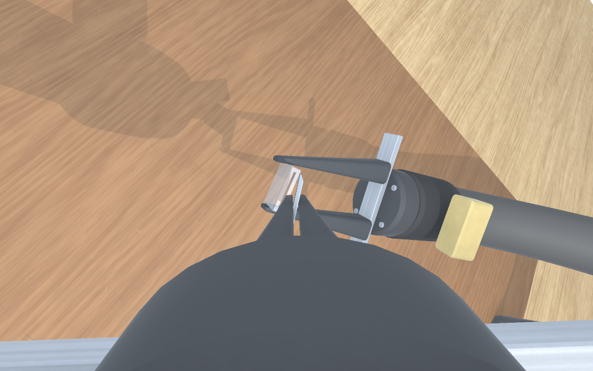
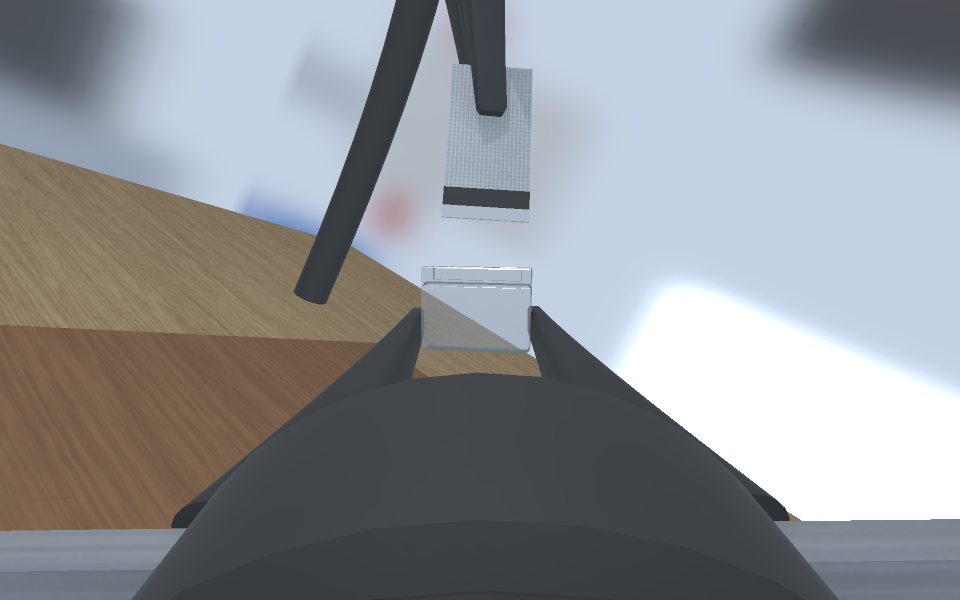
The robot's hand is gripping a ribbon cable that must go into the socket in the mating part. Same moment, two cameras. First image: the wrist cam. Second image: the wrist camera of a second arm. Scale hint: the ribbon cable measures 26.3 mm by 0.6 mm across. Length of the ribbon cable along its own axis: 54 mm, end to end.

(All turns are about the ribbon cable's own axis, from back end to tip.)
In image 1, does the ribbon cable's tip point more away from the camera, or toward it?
Away
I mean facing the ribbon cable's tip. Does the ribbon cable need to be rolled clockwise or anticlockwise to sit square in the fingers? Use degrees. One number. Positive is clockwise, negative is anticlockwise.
14.8
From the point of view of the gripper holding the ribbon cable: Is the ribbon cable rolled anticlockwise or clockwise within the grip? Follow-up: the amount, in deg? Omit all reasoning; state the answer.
14.8° clockwise
